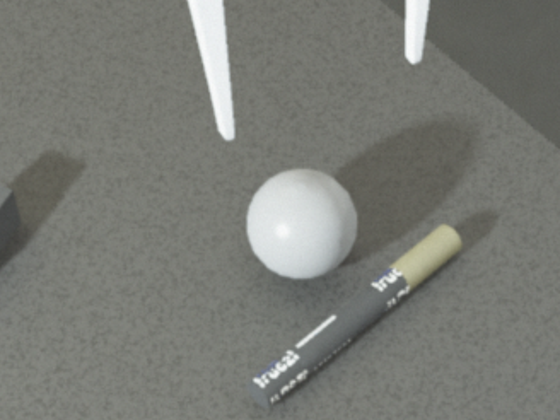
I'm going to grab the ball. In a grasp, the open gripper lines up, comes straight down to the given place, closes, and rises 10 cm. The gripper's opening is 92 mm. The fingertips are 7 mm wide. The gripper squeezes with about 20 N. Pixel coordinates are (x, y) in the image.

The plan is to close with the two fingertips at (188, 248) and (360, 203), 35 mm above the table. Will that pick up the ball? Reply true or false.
true
